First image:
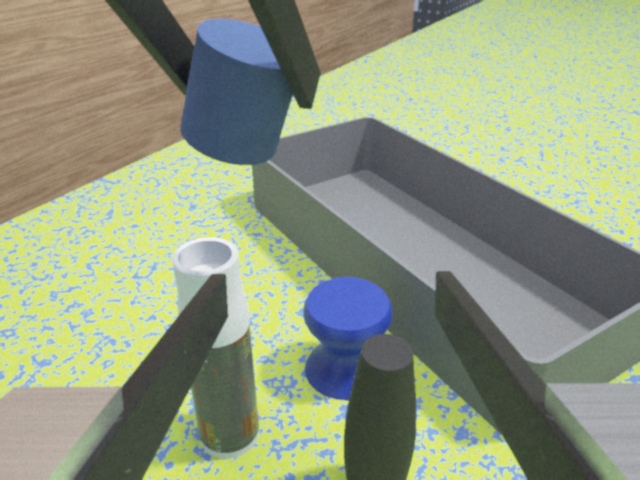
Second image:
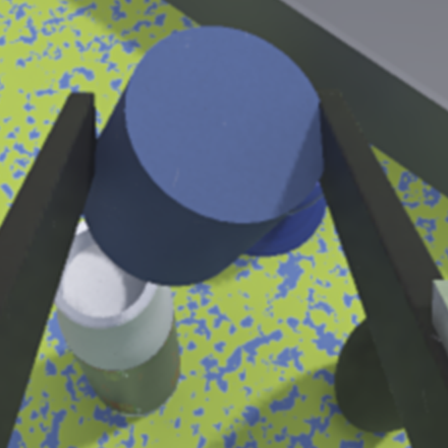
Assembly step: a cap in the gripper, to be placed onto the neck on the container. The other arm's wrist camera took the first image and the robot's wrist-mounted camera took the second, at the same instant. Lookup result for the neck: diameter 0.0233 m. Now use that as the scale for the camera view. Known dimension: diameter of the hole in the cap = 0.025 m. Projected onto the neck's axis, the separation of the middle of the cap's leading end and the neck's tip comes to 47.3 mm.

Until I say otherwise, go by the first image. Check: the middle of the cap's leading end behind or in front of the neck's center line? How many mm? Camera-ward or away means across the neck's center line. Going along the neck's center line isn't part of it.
In front, 10 mm
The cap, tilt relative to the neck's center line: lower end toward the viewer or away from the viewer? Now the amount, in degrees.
Away, 9 degrees
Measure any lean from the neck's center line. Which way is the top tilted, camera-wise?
Toward the camera.
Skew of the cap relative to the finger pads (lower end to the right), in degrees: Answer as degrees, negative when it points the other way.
-18
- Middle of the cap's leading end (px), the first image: (229,138)
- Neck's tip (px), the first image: (205,254)
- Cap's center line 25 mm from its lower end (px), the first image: (248,59)
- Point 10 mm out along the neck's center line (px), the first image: (201,231)
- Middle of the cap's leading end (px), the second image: (167,197)
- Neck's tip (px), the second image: (102,270)
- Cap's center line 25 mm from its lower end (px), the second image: (218,133)
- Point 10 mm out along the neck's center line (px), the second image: (97,255)
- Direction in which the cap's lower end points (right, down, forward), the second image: [-0.29, 0.48, 0.83]
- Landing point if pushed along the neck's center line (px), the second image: (176,281)
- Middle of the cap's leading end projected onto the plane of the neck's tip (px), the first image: (241,266)
